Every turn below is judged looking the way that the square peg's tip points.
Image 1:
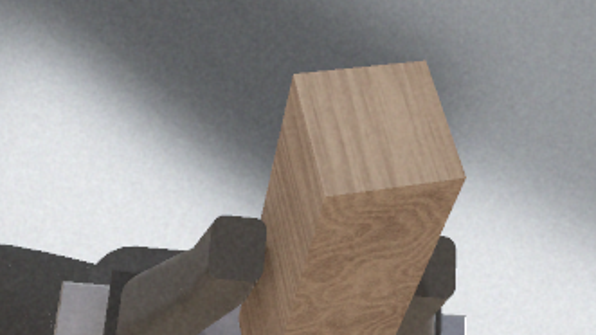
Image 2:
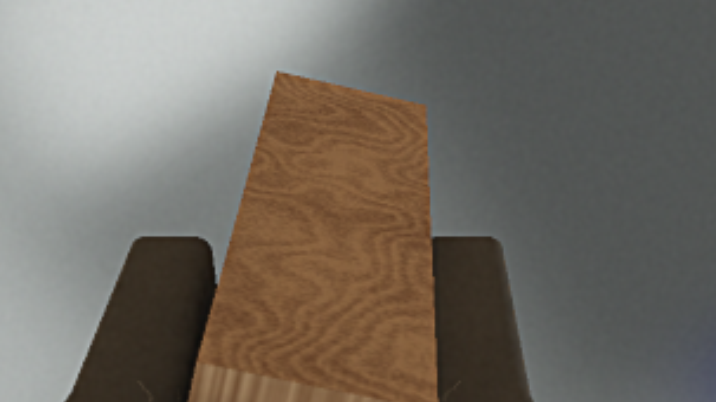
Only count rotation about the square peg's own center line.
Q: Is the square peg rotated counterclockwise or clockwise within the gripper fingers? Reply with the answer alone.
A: Clockwise

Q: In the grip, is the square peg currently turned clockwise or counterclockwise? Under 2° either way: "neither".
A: Clockwise
